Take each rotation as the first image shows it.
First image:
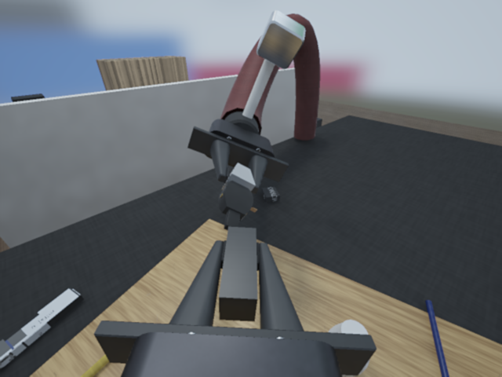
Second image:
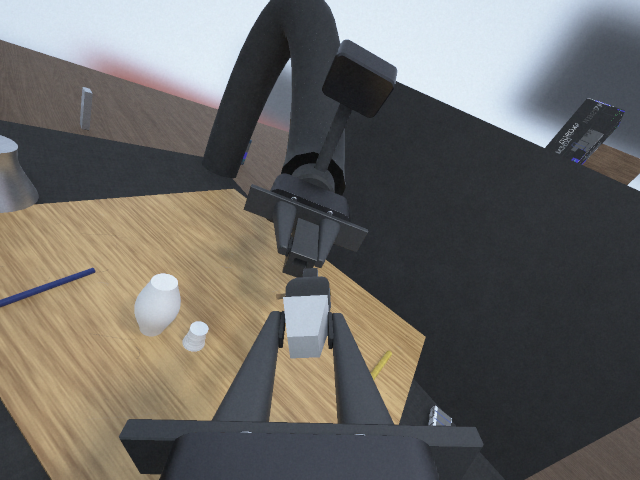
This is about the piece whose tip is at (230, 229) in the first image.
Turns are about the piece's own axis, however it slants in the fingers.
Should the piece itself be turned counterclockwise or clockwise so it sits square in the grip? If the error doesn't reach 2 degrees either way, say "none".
Counterclockwise
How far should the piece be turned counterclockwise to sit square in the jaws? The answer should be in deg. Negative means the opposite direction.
7
